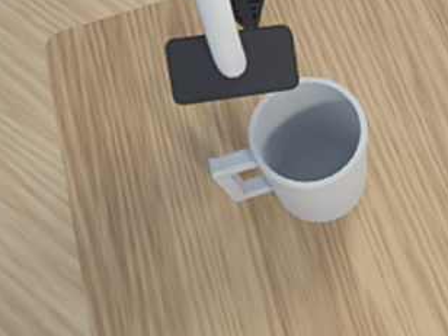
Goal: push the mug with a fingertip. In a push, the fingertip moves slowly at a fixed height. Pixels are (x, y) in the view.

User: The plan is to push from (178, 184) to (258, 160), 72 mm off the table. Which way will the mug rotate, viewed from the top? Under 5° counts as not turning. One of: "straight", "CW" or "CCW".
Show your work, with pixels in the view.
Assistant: In the view, it goes mostly right.
The center of mass is at (306, 161). Projected to the push's height, it's at (302, 148).
The push's line passes through the center of mass.
Pushing right, through the center of mass, slides it with almost no turn.
Answer: straight
